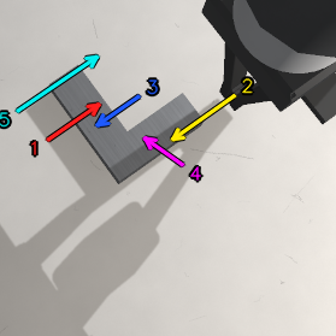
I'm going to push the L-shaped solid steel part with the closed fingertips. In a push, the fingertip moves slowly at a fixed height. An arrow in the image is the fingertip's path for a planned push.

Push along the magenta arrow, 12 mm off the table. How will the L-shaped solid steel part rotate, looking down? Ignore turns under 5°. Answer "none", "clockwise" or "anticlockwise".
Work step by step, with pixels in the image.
The push goes from (182, 164) to (145, 138).
In the image, it goes mostly left.
The center of mass is at (122, 126).
The push's line passes through the center of mass.
Pushing left, through the center of mass, slides it with almost no turn.
Answer: none
